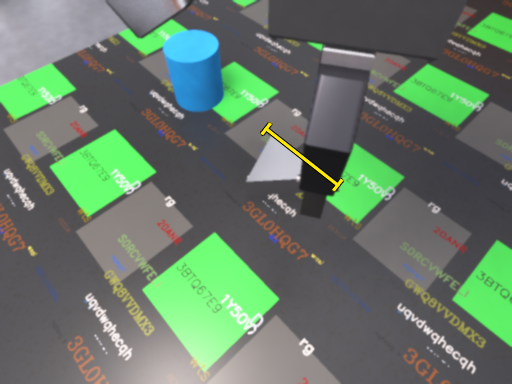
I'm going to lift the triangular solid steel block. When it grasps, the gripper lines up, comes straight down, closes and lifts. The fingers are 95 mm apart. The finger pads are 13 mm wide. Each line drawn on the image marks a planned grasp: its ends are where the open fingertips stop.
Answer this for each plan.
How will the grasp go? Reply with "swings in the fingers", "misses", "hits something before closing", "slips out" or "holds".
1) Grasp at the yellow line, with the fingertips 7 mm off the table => misses
